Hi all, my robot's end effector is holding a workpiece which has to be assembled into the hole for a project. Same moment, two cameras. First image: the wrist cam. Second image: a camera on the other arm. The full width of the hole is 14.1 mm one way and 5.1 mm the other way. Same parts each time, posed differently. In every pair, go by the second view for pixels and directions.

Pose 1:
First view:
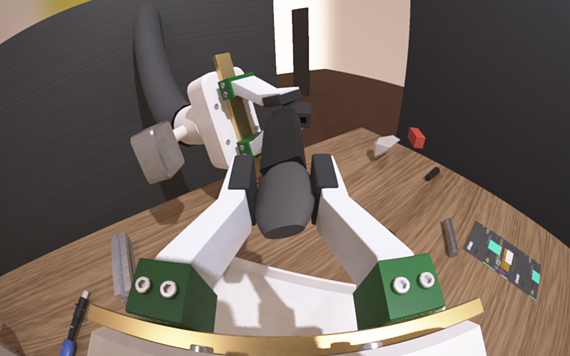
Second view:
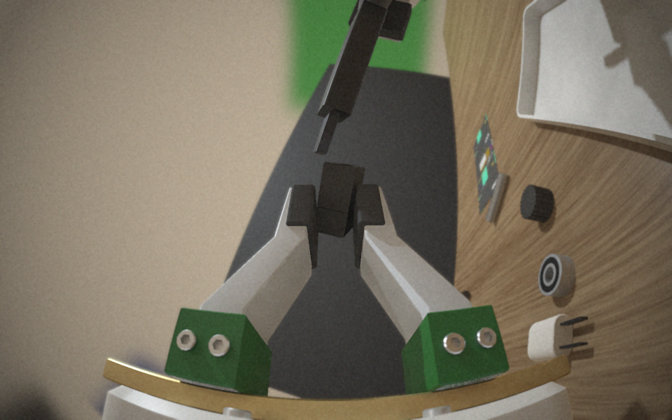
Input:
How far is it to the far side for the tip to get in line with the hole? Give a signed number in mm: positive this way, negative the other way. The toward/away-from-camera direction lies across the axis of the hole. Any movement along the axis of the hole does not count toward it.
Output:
6
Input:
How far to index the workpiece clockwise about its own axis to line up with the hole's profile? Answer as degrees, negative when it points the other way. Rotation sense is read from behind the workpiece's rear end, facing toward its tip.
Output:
25
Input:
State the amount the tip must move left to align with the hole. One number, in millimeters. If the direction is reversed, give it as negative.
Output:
-10
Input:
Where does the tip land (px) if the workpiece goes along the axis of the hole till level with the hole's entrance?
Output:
[318, 160]
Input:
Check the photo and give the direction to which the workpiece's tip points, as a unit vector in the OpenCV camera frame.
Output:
[-0.32, 0.94, 0.11]

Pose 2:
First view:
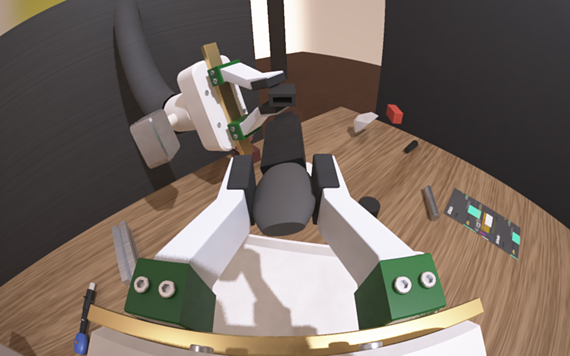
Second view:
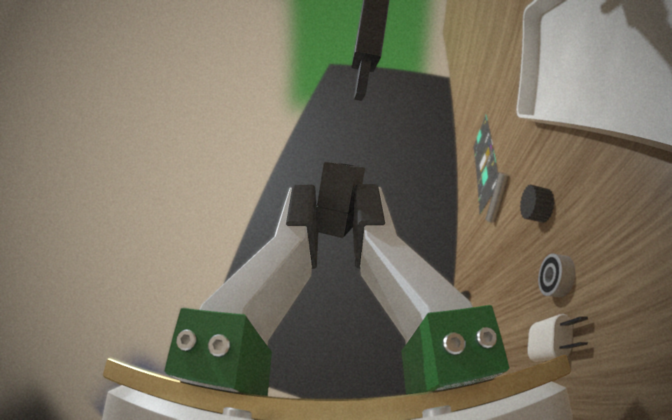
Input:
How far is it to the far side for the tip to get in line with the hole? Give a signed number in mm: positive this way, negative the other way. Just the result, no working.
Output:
-2
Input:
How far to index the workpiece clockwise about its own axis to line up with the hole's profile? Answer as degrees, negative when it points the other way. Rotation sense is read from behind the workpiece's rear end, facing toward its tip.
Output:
16
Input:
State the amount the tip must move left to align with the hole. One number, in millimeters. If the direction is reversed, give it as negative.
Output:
0
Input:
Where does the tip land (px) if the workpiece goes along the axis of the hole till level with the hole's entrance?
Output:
[347, 164]
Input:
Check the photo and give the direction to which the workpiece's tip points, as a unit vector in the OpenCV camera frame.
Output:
[-0.16, 0.97, 0.20]
